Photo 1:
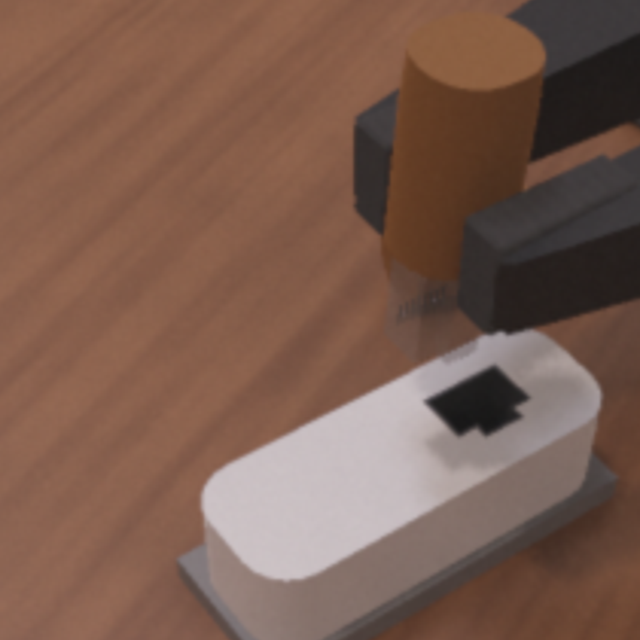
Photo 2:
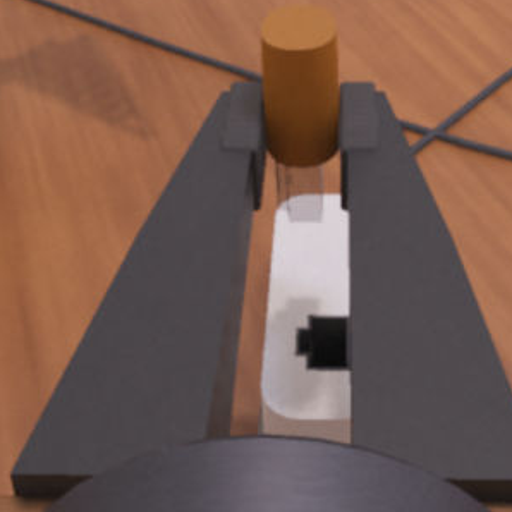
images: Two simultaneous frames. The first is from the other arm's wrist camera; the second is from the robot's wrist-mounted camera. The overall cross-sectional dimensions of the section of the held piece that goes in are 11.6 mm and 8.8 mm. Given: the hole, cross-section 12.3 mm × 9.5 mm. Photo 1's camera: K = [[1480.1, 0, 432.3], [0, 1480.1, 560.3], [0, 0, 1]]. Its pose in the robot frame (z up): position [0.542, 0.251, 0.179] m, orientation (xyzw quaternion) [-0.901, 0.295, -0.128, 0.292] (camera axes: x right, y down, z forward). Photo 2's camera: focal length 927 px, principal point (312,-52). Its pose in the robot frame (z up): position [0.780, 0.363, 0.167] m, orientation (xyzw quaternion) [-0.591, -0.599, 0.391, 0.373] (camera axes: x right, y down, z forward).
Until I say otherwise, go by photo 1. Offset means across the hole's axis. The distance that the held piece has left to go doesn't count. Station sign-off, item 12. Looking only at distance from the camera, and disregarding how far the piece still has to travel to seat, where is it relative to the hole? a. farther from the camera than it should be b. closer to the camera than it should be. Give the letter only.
b
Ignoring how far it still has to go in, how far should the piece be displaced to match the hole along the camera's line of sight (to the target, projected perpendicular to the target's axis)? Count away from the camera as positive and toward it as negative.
+12 mm
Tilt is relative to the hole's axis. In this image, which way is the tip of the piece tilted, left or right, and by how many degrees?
Left, 3 degrees
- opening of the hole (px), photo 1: (477,400)
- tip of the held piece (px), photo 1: (435,333)
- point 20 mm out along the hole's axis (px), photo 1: (489,298)
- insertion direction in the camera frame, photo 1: [-0.06, 0.60, 0.80]
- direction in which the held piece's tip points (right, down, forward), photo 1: [-0.11, 0.62, 0.78]
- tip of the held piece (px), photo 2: (306,202)
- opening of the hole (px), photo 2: (328,341)
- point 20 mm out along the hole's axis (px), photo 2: (327,264)
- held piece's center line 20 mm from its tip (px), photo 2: (302,122)
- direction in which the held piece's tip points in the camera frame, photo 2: [0.03, 0.89, 0.46]
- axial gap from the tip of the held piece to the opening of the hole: 24 mm
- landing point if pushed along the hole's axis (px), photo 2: (308,292)
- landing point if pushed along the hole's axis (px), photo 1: (425,456)
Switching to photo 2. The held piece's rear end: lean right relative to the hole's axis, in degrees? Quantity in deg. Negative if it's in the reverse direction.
-1
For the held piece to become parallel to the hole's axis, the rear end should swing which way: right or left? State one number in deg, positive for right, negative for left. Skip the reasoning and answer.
1
